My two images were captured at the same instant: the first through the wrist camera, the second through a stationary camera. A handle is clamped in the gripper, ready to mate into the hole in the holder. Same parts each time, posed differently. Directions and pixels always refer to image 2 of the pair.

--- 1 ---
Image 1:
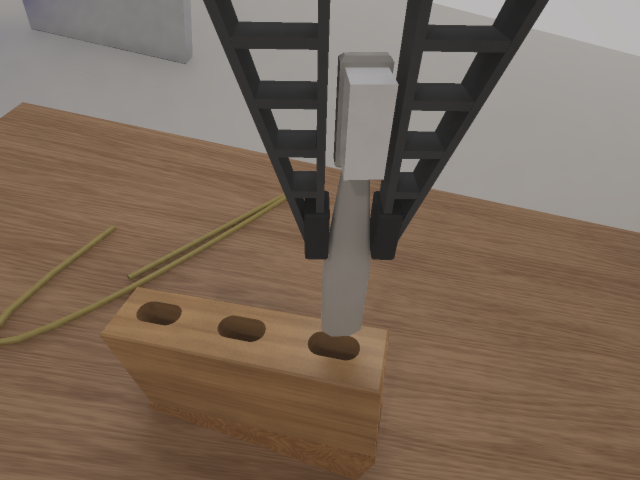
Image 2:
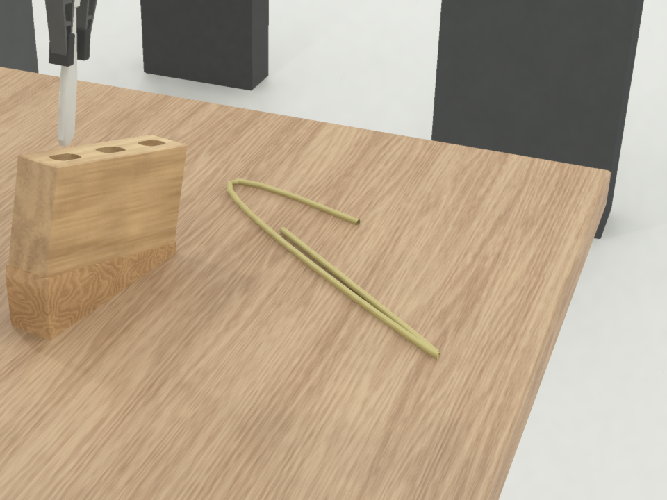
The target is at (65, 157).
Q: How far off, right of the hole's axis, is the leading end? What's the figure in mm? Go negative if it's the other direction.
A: -0.8
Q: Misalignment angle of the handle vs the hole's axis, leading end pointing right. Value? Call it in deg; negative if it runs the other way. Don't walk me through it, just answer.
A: 3
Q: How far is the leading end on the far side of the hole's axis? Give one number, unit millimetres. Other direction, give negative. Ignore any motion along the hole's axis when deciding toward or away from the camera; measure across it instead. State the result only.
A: -2.8
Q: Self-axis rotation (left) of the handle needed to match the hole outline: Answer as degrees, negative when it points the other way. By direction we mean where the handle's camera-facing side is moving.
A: 18
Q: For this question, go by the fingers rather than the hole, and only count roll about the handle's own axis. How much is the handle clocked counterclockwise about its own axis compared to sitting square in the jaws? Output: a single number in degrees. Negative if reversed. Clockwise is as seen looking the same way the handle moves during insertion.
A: 3
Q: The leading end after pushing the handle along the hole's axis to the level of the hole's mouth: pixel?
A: (63, 158)
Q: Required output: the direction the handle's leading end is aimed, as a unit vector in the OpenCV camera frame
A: [-0.12, 0.93, 0.34]

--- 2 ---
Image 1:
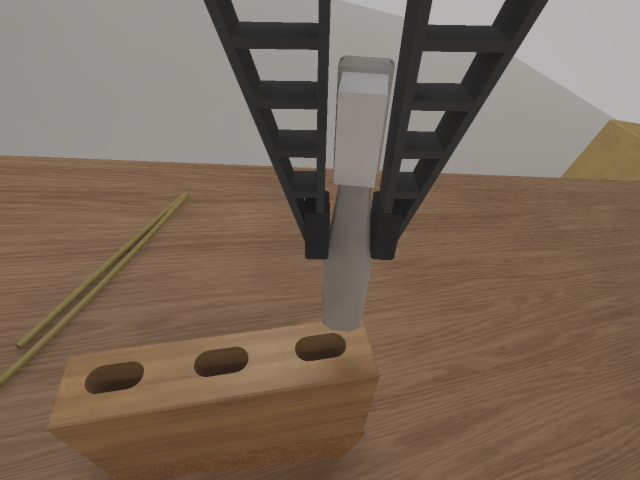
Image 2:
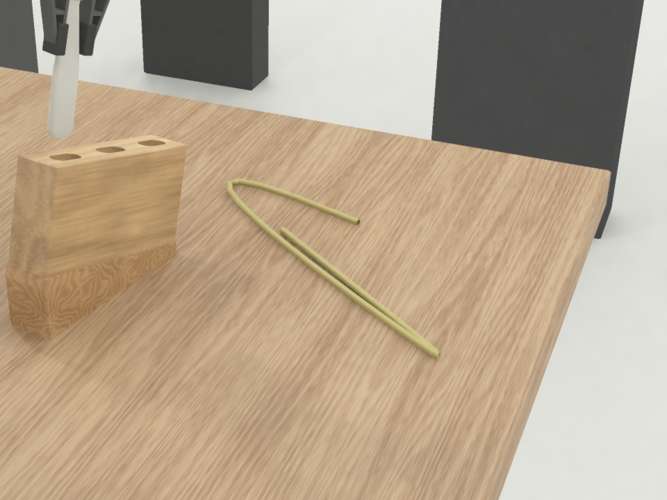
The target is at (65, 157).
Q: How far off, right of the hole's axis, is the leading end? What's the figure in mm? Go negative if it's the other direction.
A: -4.4
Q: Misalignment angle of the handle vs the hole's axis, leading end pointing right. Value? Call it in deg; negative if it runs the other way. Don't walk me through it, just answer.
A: 0
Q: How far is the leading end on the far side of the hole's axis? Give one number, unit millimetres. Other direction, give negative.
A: -6.2
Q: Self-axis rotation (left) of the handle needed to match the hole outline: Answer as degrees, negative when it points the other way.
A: -18
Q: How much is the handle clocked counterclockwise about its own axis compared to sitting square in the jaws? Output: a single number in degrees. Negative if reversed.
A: -8
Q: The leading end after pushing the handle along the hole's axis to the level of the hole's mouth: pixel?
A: (57, 158)
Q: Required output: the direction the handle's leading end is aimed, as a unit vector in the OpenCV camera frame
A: [-0.16, 0.95, 0.26]

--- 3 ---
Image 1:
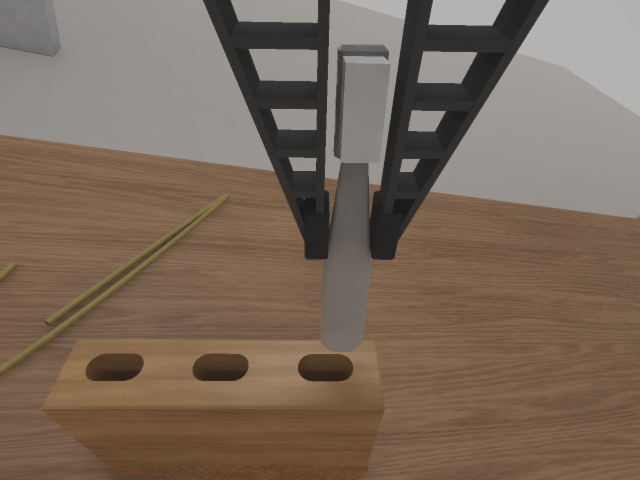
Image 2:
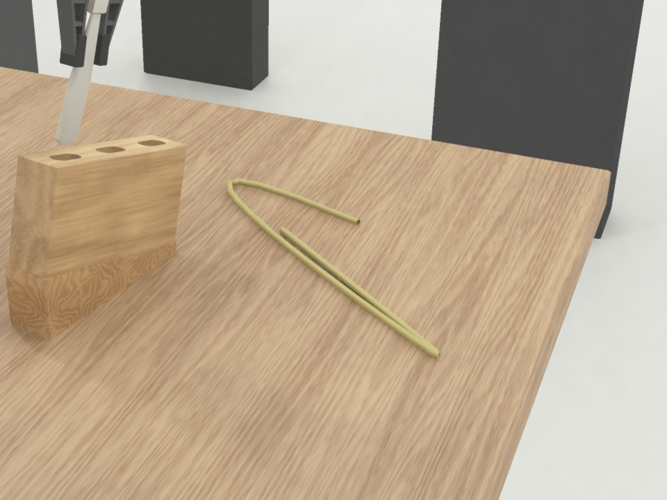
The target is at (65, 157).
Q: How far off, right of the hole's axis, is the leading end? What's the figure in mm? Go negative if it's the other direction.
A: -1.1
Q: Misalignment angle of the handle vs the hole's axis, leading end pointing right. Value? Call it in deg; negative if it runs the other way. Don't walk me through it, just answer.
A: -7
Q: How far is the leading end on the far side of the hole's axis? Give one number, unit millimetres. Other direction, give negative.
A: -6.1
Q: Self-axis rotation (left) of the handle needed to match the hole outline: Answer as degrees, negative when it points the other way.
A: 0
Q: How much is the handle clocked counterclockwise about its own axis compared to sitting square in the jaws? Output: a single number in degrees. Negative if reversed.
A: 0
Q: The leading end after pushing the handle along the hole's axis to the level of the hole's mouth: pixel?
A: (63, 159)
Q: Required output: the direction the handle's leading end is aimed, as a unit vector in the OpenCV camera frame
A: [-0.30, 0.89, 0.34]

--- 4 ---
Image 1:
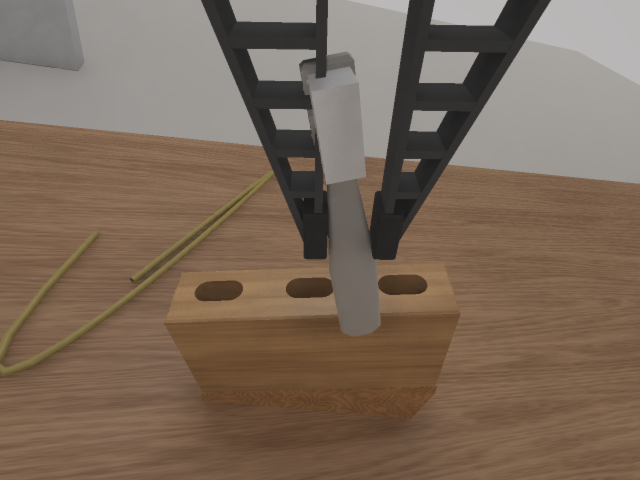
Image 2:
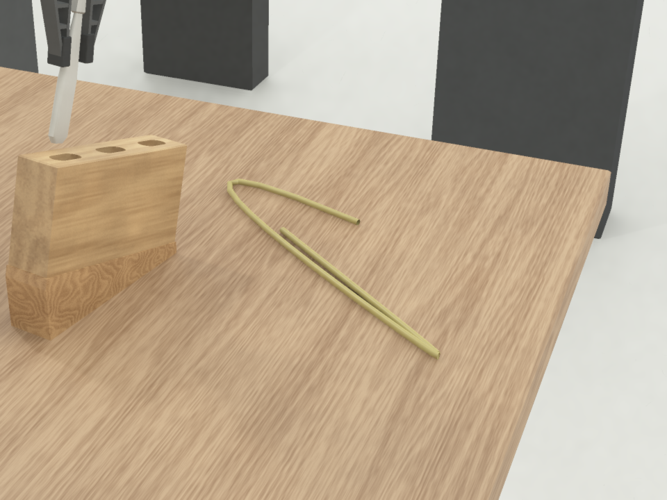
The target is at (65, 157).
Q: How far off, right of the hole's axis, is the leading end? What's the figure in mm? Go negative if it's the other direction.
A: -5.5
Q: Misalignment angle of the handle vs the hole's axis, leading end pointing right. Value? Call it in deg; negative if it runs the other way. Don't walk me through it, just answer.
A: -4
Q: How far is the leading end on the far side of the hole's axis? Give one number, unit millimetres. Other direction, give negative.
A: 29.6
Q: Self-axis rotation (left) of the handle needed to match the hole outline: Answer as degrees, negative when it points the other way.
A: 7
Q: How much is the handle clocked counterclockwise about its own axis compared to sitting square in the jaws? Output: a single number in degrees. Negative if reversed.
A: 7
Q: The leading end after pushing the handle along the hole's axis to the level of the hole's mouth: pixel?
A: (56, 143)
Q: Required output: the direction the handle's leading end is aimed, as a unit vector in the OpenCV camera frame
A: [-0.20, 0.96, 0.18]

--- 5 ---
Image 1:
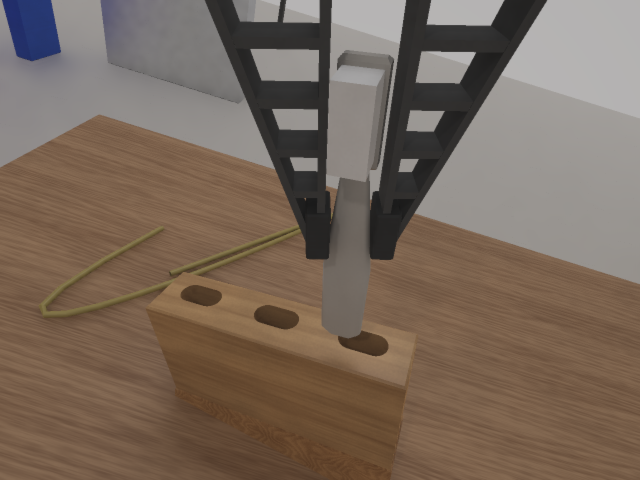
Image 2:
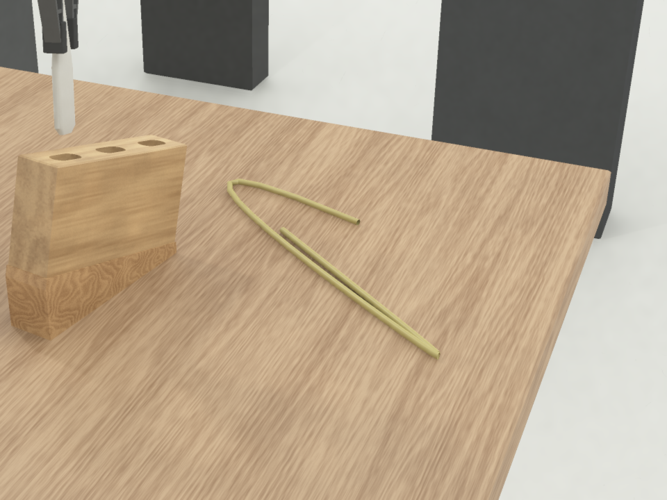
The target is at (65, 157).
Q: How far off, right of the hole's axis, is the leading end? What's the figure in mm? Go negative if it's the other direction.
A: -1.4
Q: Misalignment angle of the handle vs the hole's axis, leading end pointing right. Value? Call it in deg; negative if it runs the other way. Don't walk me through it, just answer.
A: 8
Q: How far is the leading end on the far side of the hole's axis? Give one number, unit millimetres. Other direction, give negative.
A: 10.5
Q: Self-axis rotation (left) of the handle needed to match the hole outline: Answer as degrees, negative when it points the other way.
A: 4
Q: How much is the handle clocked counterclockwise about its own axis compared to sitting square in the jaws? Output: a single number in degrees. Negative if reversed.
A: -18
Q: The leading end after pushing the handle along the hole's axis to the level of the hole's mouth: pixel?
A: (63, 152)
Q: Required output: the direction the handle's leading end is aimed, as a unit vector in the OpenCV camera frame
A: [-0.02, 0.96, 0.29]

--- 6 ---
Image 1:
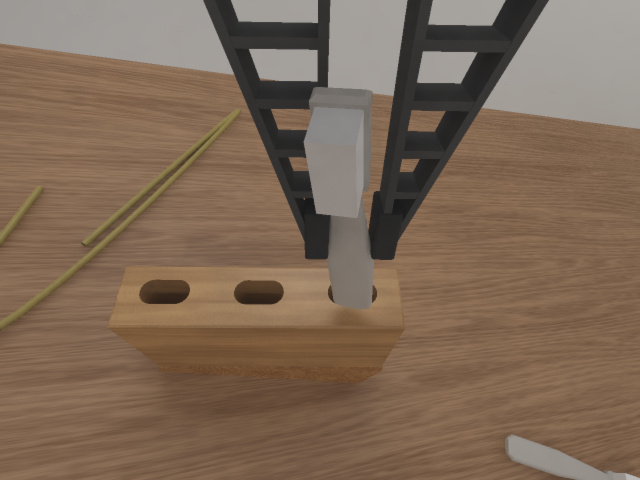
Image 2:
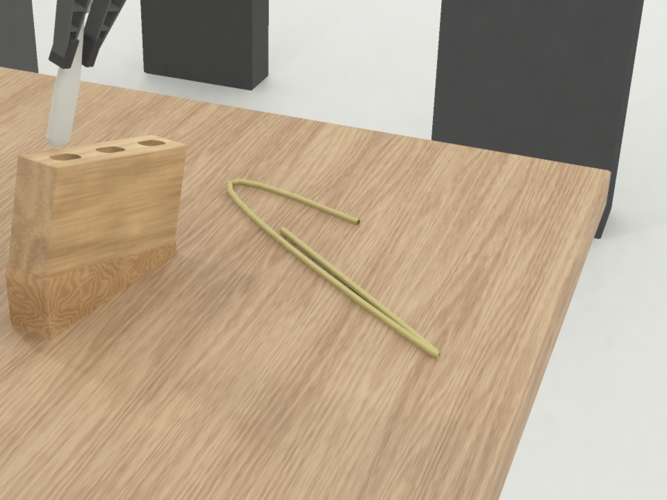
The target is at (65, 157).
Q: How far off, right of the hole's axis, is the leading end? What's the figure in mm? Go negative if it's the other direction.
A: -5.1
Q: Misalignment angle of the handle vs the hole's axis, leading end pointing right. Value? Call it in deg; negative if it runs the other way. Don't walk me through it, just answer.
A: -4
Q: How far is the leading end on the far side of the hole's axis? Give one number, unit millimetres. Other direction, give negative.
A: 5.1
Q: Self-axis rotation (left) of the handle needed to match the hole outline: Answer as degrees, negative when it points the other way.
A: -12
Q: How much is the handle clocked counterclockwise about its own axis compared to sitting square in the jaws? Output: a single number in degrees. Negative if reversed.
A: -12
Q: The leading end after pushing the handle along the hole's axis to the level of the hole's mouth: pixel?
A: (56, 153)
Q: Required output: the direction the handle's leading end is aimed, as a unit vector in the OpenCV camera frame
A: [-0.20, 0.96, 0.17]
